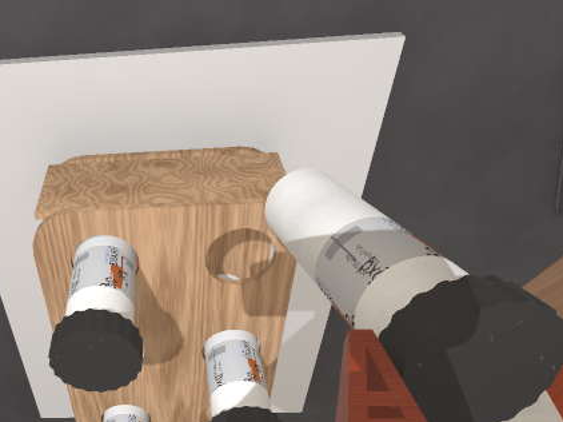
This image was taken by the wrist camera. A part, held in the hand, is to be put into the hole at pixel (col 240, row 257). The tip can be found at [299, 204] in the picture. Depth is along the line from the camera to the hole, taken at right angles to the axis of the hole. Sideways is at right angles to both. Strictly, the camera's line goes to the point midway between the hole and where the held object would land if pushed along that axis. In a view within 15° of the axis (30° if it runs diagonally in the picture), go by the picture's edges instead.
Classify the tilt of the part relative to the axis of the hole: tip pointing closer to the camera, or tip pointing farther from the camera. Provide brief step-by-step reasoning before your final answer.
Tip at [299, 204]
50 mm back along its center line: [359, 260]
If it were straight, that would be at [335, 291]
The difference has a component of 20.7 px closer to the camera
At about 2.5 px/mm, that's 20.7 / 2.5 = 8.3 mm
Its rear end leans asin(8.3 / 50) = 10° that way, so its tip points farther from the camera
Answer: farther

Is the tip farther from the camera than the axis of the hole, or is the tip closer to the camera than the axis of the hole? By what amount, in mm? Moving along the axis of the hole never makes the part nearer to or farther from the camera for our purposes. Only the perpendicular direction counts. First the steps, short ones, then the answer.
Tip at [299, 204], hole at [240, 257]
Gap along the axis ≈ 9.3 mm
Pushed straight in, it lands at [294, 191]
Its miss has a component of 45.8 px closer to the camera
Scale that way ≈ 2.01 px/mm
Offset = 45.8 / 2.01 = 22.8 mm
Answer: closer, 22.8 mm

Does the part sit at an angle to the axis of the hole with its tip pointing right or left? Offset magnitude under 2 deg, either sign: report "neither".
left

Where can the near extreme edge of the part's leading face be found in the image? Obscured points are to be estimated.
[291, 174]

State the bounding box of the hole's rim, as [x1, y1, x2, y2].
[205, 228, 275, 284]

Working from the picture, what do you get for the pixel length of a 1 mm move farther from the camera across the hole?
1.8

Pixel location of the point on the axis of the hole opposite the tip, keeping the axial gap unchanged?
[243, 271]
